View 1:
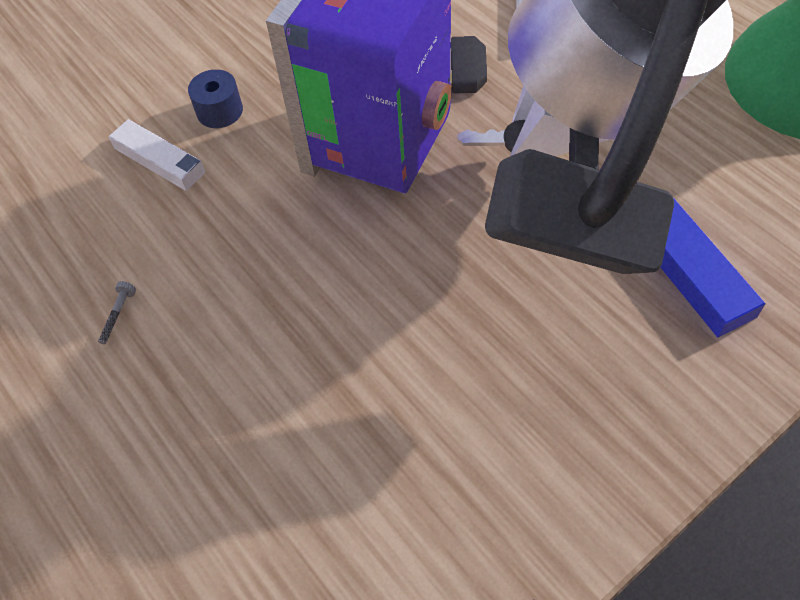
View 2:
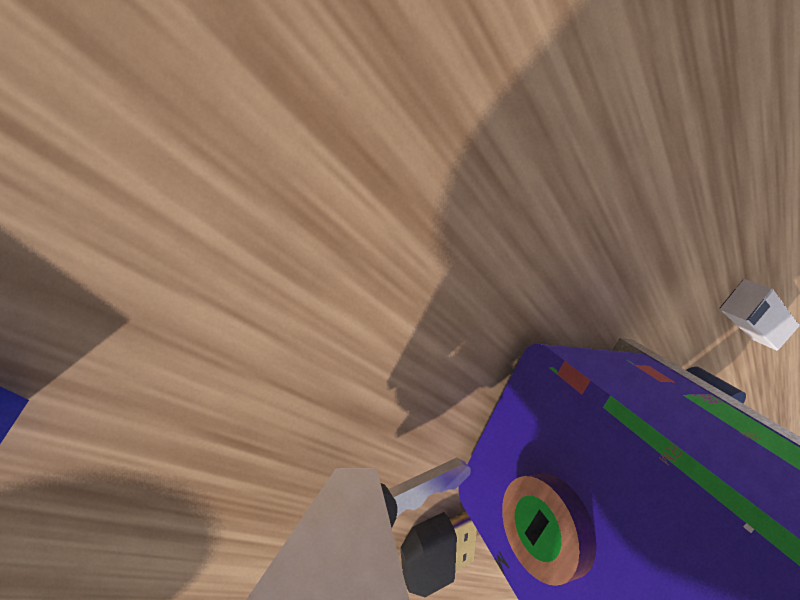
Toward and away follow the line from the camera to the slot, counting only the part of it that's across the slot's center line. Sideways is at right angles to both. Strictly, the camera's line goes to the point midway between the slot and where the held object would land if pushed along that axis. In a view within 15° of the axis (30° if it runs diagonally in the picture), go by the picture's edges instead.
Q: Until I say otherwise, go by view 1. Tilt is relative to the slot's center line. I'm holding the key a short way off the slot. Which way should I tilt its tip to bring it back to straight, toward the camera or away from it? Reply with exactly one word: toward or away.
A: away
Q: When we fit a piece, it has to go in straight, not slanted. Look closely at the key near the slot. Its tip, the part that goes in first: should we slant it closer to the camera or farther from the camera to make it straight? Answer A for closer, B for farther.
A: B
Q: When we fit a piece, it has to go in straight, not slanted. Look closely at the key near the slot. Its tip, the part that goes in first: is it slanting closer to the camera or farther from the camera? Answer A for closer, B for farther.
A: A
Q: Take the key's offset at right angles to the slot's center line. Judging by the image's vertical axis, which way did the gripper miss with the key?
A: Down
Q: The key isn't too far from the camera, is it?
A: Yes, it is.
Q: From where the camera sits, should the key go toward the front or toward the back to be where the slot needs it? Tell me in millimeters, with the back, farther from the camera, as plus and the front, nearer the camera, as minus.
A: -15.8 mm
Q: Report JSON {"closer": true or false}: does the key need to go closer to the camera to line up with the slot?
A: {"closer": true}
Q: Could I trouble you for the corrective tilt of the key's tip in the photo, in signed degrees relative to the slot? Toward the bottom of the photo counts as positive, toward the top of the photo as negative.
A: -16.2°
